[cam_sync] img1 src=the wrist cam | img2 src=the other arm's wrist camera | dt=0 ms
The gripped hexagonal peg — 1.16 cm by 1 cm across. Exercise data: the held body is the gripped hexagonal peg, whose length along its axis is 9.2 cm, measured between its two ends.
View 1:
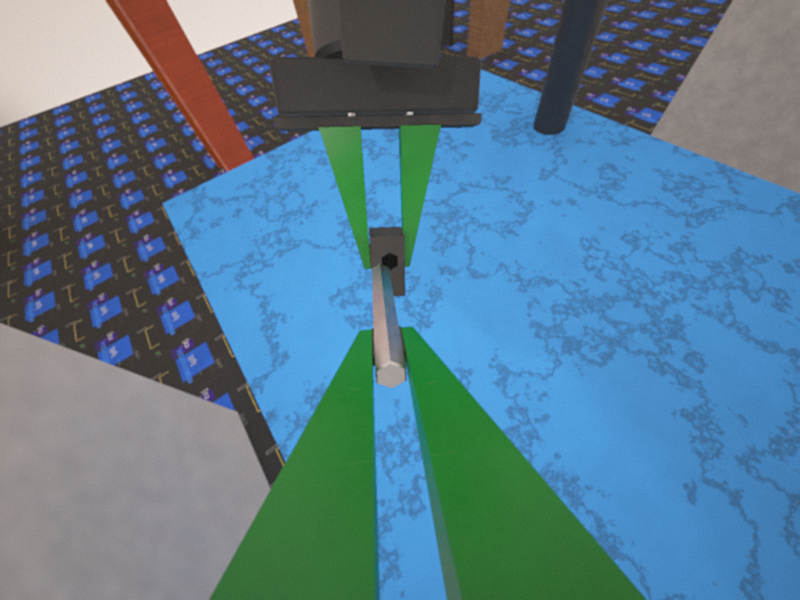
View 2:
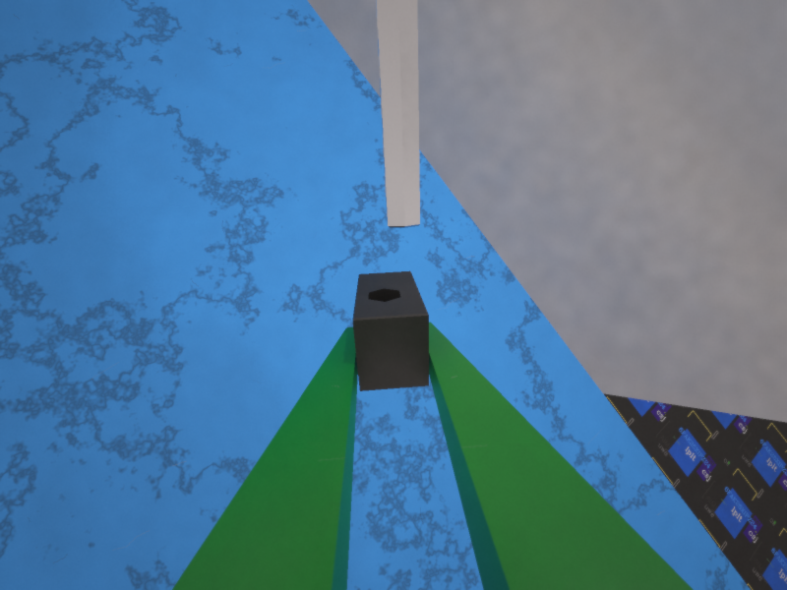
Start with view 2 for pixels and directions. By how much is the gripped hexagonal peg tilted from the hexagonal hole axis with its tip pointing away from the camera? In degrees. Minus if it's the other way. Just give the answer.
-1

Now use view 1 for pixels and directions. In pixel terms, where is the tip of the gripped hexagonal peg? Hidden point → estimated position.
[380, 272]

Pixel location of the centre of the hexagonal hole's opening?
[389, 261]

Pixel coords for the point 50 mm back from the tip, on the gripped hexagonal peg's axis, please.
[384, 313]

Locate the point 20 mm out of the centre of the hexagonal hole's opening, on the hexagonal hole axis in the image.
[392, 271]

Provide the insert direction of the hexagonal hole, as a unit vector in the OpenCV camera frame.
[-0.10, -0.43, 0.90]

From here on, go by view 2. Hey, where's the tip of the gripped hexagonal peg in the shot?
[403, 225]

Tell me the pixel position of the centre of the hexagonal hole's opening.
[384, 294]

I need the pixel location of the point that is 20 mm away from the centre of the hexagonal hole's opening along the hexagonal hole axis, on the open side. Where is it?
[381, 237]

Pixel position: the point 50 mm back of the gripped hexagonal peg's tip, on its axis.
[396, 29]

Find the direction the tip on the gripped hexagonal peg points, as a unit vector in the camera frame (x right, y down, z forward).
[0.04, 0.94, 0.35]

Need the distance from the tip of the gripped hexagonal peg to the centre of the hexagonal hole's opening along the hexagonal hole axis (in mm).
23.7 mm

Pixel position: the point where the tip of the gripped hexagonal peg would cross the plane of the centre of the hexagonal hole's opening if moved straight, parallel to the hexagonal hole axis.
[405, 294]

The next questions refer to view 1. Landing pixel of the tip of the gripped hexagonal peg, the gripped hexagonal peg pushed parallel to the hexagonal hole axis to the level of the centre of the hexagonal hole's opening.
[379, 260]
